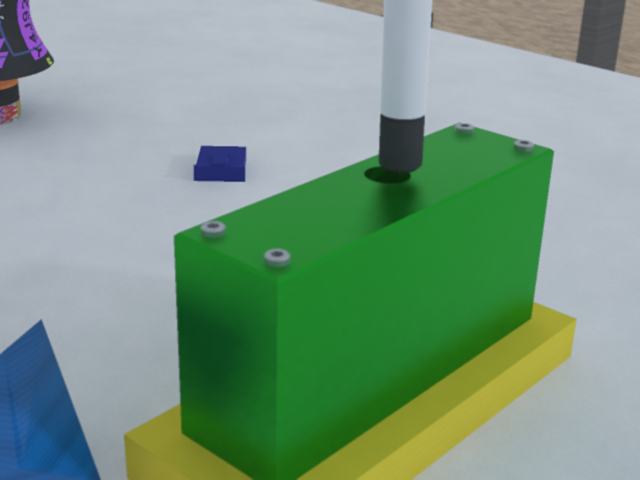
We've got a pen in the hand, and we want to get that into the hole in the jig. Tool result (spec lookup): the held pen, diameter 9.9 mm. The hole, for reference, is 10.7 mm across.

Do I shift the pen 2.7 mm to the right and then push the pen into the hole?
No. That move goes the wrong way. Shift the pen 2.7 mm to the left. Then push it straight in.
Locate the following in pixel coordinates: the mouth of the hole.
(387, 174)
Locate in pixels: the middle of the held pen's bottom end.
(400, 166)
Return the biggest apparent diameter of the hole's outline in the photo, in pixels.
47 px
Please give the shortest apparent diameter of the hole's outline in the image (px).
18 px
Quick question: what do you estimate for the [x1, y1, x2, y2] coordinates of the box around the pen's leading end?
[382, 160, 417, 173]
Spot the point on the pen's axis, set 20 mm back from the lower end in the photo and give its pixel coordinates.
(404, 80)
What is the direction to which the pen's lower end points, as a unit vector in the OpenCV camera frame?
[-0.01, 0.90, 0.45]
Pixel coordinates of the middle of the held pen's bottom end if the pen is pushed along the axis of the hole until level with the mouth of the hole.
(399, 176)
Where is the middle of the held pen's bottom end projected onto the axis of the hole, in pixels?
(388, 165)
